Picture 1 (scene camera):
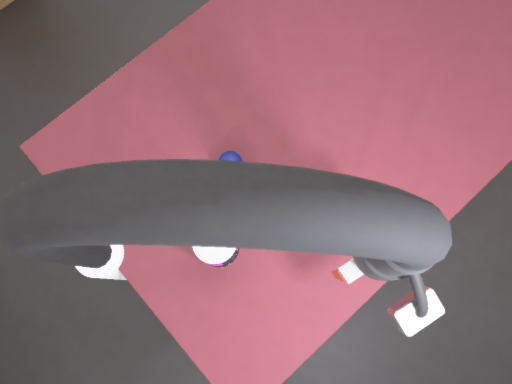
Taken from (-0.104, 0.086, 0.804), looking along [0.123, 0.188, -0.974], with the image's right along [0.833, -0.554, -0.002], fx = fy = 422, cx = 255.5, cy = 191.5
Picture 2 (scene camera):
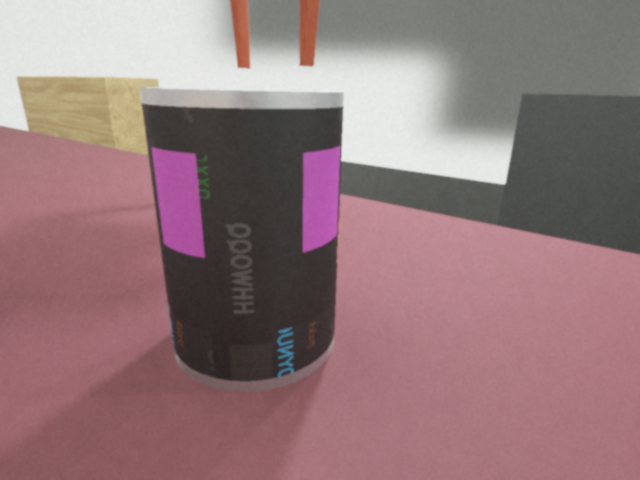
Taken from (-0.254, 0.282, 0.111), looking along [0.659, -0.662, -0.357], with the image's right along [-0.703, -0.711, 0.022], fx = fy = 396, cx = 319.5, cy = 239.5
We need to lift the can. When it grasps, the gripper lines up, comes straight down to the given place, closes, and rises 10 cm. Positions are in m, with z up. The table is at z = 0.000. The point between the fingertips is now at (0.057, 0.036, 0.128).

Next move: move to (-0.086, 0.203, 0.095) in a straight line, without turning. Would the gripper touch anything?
Yes
